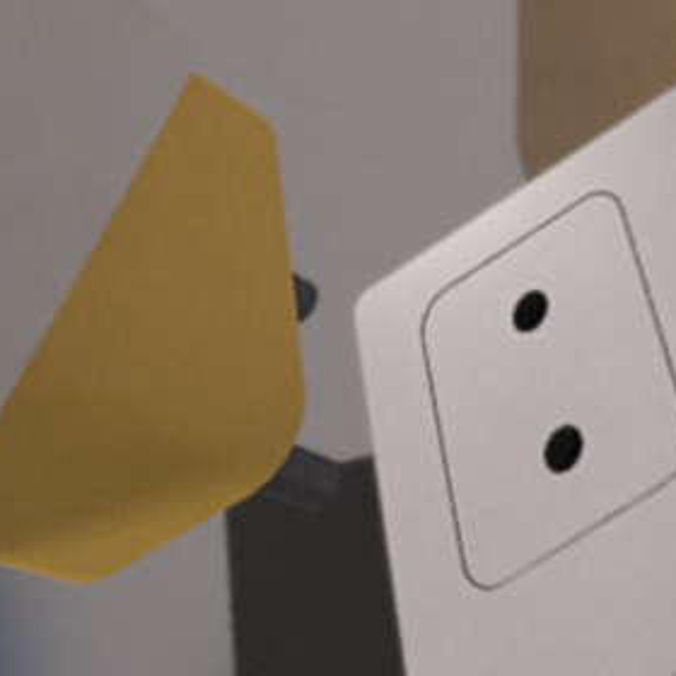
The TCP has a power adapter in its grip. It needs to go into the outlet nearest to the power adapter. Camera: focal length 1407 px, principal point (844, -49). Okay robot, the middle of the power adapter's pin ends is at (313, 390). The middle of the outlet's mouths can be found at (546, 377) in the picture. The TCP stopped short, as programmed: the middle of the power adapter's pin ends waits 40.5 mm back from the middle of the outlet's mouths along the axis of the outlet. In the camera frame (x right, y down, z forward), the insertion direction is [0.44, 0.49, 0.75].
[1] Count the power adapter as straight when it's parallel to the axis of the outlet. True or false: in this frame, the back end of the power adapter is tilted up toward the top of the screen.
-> True

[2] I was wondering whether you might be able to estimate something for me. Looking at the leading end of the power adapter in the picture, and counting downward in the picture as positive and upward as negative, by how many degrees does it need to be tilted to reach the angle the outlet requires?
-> -3°

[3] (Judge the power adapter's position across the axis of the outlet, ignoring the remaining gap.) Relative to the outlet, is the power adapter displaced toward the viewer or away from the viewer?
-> Toward the viewer

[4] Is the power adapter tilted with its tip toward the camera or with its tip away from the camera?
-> It's tilted 3° with its tip away from the camera.
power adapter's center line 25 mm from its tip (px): (104, 296)
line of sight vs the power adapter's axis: 45 degrees
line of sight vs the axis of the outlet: 41 degrees
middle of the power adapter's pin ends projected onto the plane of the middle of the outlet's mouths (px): (569, 483)
